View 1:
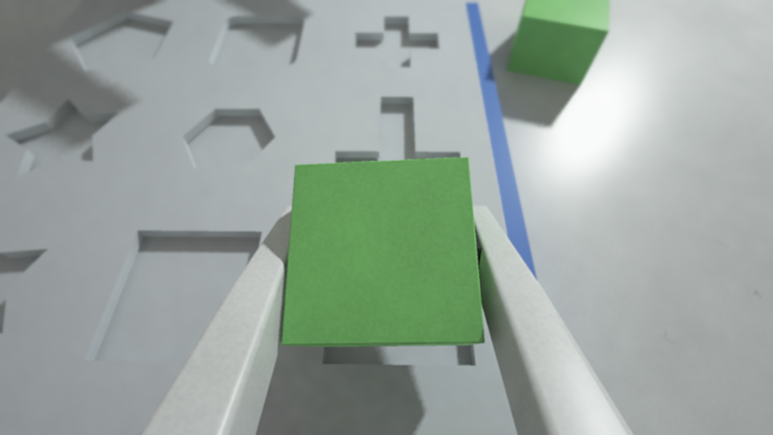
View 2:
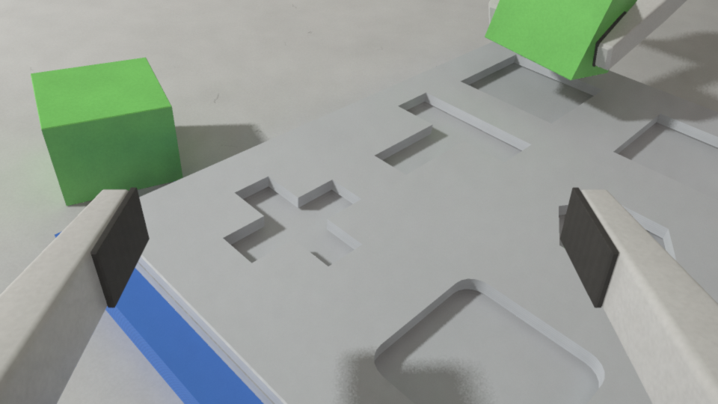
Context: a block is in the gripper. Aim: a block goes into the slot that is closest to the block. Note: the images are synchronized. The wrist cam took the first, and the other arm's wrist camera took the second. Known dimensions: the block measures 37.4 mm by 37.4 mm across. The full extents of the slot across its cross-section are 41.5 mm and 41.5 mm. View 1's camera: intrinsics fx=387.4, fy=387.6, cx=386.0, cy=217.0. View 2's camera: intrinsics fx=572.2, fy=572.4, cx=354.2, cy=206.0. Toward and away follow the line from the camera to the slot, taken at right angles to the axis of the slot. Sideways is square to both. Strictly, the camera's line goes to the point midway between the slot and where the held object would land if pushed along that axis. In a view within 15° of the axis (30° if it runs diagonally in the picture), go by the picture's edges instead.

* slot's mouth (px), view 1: (398, 292)
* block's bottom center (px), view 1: (390, 272)
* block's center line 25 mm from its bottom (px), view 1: (382, 249)
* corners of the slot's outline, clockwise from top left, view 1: (334, 231), (461, 232), (475, 365), (322, 363)
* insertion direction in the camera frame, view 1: [0.00, 0.54, 0.84]
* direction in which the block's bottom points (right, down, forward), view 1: [0.08, 0.33, 0.94]
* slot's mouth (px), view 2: (532, 85)
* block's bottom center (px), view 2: (547, 55)
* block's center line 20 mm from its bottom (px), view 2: (571, 4)
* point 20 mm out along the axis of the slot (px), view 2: (545, 38)
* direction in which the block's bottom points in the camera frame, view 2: [-0.28, 0.81, 0.52]
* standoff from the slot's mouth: 13.8 mm
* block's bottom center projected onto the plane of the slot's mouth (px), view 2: (537, 87)
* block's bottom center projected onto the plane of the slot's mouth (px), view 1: (390, 292)
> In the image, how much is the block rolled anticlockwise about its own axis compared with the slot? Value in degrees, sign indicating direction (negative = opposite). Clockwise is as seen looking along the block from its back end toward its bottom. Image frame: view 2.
1
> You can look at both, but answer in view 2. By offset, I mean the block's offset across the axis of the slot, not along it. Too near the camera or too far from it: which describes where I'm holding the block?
Too near the camera.
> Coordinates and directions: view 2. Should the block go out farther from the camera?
Yes
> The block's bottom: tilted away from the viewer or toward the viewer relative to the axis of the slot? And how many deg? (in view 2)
toward, 11 degrees
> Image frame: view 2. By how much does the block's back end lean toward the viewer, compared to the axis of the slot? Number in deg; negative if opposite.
-11
